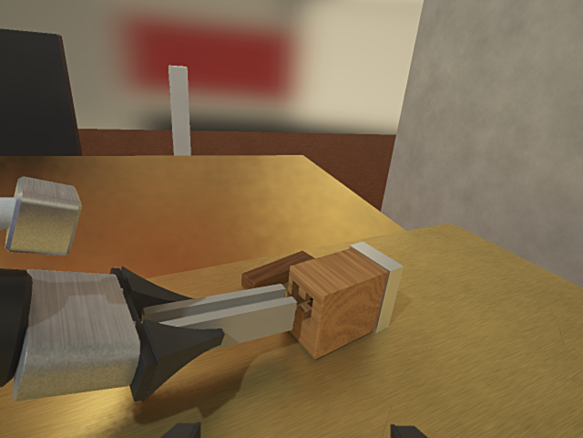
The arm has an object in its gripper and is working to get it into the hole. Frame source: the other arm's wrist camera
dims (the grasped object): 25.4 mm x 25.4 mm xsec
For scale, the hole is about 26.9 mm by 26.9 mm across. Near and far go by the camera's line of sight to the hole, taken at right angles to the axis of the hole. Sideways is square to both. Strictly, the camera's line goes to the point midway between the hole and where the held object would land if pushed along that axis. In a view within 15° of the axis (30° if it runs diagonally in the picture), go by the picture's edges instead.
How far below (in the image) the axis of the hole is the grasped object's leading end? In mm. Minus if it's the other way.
-1.6
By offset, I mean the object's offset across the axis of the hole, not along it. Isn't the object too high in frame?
Yes
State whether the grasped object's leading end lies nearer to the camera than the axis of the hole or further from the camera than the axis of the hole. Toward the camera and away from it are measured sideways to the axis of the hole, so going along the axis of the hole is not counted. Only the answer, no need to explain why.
further
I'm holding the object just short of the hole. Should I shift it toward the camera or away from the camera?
I should shift it toward the camera.
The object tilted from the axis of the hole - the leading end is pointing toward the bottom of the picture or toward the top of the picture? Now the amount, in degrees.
7° down
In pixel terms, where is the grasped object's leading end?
[287, 306]
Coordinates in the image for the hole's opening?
[300, 303]
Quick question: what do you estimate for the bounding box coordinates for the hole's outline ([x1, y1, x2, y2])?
[290, 281, 313, 325]
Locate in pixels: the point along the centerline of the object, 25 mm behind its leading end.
[258, 312]
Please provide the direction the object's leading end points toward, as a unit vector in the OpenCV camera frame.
[0.87, -0.06, 0.49]
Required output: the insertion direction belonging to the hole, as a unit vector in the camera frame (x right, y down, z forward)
[0.83, -0.17, 0.54]
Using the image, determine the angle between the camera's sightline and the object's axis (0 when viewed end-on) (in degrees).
63
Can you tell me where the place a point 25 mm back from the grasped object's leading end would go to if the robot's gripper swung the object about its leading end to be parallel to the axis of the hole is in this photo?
[259, 316]
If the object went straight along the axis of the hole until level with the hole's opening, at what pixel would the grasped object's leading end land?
[296, 302]
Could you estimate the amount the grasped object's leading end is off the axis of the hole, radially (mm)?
6.1
